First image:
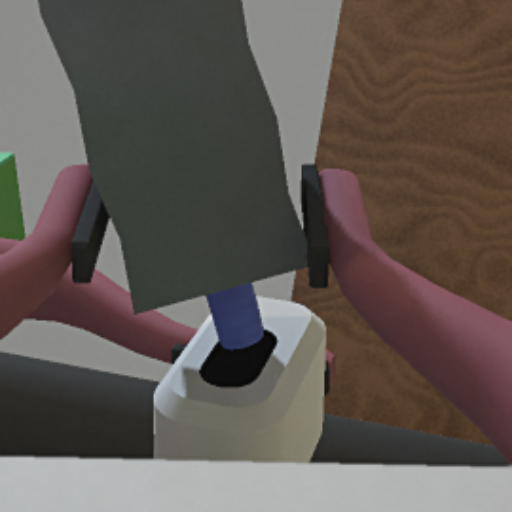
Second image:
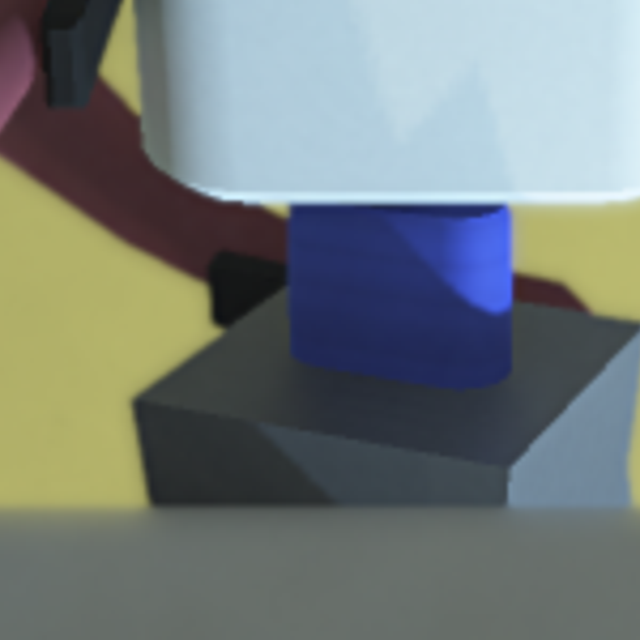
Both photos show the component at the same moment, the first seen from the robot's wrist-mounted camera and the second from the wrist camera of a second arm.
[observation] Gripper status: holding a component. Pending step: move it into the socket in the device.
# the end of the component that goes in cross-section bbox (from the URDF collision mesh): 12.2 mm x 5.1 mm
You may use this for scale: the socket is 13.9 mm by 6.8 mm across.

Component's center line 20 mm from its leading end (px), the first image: (193, 163)
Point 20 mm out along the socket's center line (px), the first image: (240, 194)
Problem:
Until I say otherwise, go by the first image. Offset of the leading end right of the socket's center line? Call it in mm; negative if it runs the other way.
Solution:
0
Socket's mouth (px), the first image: (239, 355)
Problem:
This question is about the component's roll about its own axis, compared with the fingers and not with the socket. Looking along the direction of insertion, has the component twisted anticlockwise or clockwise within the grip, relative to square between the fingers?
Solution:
anticlockwise
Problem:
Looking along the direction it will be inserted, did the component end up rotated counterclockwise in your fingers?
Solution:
Yes
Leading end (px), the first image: (240, 326)
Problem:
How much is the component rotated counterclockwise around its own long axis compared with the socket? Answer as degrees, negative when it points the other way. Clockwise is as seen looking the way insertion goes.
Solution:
23
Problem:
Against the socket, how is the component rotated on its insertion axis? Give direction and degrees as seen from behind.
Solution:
Anticlockwise 23°
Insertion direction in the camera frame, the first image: [0.00, 0.94, 0.33]
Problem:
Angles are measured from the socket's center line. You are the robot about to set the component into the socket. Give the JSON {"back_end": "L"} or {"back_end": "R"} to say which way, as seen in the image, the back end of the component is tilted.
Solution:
{"back_end": "L"}
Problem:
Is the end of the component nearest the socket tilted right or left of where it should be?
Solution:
right
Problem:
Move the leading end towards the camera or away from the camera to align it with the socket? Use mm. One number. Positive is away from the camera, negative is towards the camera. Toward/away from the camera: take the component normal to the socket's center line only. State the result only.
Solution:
0
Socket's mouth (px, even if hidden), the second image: (387, 135)
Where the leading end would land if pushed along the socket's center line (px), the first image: (240, 353)
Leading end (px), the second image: (398, 194)
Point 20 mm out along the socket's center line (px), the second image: (394, 448)
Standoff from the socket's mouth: 4 mm
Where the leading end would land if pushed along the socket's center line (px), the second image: (397, 136)
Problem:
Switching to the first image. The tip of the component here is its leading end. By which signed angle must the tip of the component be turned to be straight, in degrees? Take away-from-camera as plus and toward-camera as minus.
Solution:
+5°
